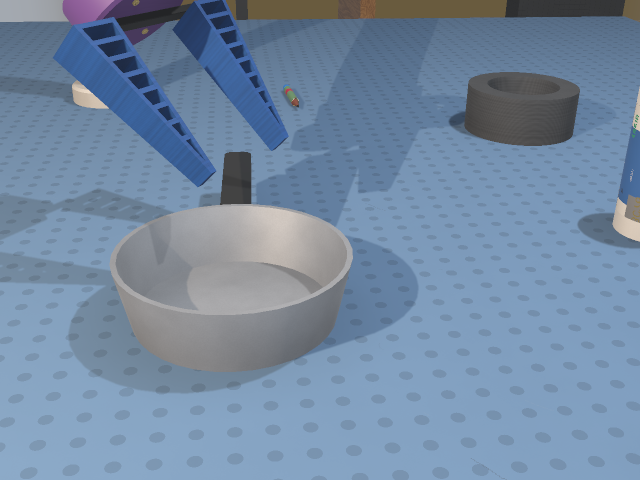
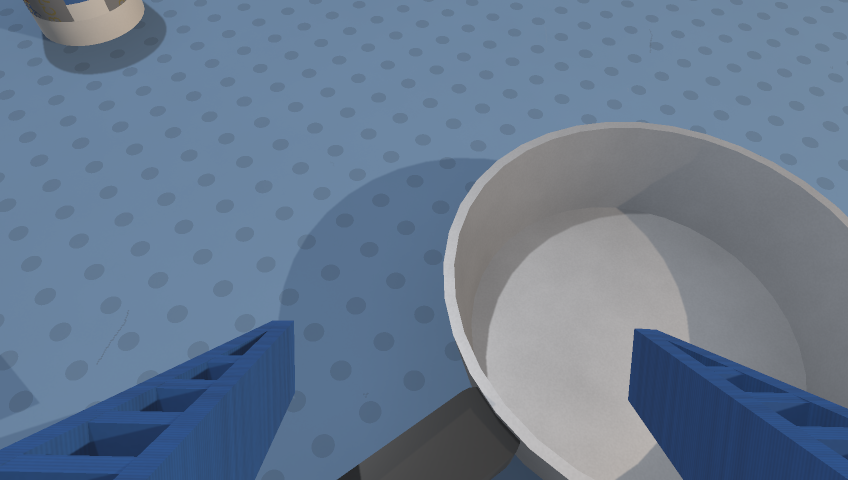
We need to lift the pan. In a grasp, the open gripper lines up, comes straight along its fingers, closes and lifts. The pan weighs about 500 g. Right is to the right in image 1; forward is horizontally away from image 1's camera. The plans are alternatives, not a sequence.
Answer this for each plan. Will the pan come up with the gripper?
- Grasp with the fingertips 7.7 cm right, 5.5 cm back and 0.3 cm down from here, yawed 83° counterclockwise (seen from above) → No.
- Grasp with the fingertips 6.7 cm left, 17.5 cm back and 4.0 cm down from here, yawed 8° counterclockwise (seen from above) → No.
